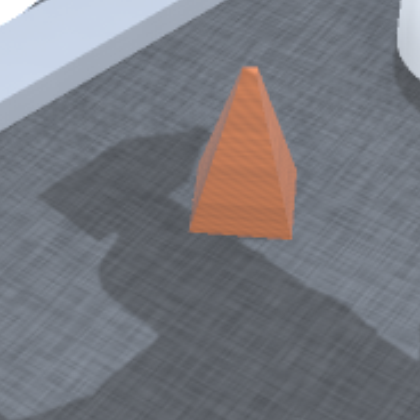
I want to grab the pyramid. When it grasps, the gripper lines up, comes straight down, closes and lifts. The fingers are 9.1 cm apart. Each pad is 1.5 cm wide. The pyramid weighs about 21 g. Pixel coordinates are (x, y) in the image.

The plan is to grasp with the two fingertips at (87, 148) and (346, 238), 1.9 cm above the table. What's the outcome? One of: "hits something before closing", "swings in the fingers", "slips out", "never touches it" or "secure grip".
slips out
